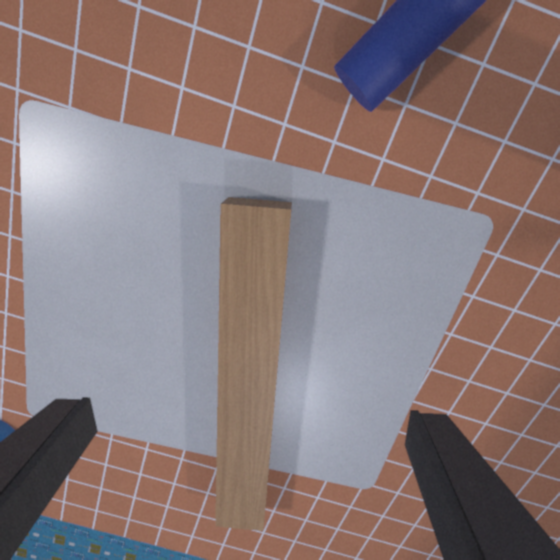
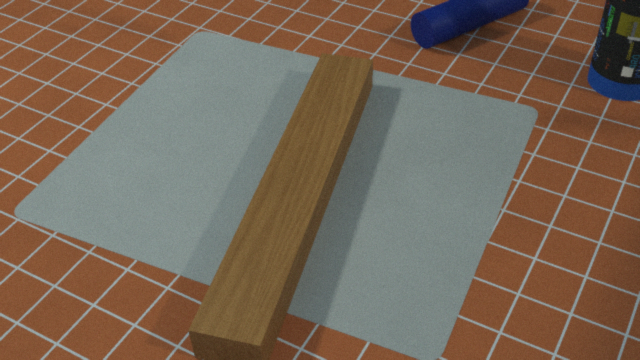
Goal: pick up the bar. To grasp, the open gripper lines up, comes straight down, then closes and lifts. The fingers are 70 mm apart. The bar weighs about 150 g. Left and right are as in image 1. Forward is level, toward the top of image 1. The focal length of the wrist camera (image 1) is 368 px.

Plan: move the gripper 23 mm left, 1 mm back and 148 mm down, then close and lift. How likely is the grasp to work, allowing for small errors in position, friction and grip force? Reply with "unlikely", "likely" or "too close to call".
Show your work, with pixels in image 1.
Open fingertips: [185, 242] and [300, 244]
Their height above the table: 15 mm
Way in: clear.
The fingers overlap it by 9 mm from their tips.
Width at the pads: 39 mm
Once gripped, the pads press on it head-on.
Weight: about 150 g
Center of mass: [248, 387], 108 mm horizontally from the middle of where it's gripped
The pads can hold that.
Answer: likely

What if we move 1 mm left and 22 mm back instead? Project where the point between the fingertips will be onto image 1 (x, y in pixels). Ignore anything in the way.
[244, 489]

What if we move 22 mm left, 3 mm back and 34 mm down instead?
[194, 347]

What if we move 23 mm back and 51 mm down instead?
[267, 371]

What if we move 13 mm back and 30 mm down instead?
[261, 384]

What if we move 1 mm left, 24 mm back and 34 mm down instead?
[261, 403]

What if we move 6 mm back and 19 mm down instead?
[258, 388]
